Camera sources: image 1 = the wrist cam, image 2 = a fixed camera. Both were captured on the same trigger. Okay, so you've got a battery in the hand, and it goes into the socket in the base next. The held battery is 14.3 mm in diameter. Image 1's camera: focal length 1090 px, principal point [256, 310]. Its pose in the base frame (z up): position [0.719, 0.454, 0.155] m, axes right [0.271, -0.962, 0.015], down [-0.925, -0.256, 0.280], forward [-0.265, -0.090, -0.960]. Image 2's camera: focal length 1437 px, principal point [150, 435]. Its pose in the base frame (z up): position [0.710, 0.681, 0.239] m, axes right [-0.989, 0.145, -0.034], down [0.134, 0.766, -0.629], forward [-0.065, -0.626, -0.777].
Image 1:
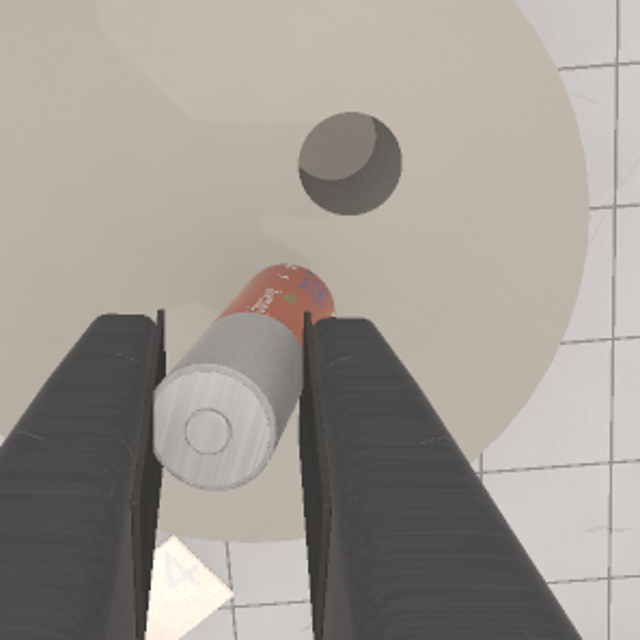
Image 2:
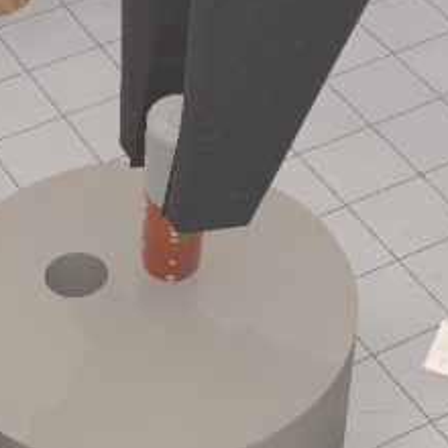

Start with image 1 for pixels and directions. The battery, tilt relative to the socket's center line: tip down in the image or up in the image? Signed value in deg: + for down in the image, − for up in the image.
+1
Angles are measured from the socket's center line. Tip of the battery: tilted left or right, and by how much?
Right by 12°
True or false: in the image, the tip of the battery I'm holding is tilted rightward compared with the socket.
True
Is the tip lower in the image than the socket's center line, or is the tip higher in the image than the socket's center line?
lower
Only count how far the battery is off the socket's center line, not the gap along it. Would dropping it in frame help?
No
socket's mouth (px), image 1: [350, 164]
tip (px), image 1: [287, 310]
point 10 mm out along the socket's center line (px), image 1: [357, 175]
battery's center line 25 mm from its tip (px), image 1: [255, 359]
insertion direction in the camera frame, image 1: [-0.02, -0.28, 0.96]
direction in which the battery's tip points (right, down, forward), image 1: [0.19, -0.25, 0.95]
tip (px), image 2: [170, 257]
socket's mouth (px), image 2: [76, 274]
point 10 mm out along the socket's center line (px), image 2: [73, 244]
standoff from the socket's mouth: 4.9 mm
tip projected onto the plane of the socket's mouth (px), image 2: [171, 272]
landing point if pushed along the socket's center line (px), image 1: [286, 301]
